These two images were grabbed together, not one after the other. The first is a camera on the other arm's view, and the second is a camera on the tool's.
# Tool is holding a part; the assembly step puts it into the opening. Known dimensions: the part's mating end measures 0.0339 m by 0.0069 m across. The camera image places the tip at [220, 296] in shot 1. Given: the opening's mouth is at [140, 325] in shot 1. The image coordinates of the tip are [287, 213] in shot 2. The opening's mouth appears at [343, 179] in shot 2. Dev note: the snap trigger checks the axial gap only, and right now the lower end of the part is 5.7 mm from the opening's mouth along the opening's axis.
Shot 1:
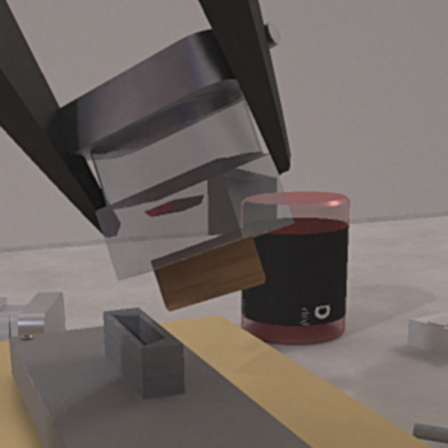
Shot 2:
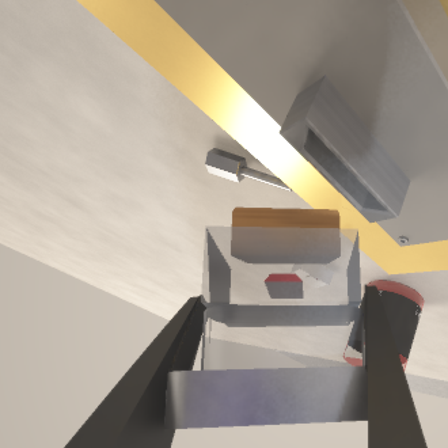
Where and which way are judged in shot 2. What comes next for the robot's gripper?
Swing the part's back end 21 degrees to the left, pivoting on its tip. Turn it 41 degrees clockwise, as seen from its back end. Move the part 11.3 mm to the right and 22.1 mm toward the viewer. Then push it straight in.
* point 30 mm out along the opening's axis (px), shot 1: [135, 220]
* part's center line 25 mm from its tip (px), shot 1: [193, 214]
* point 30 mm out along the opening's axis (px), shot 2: [306, 270]
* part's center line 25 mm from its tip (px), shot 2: [287, 285]
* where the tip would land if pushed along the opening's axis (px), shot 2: [293, 199]
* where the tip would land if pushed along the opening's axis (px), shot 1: [220, 314]
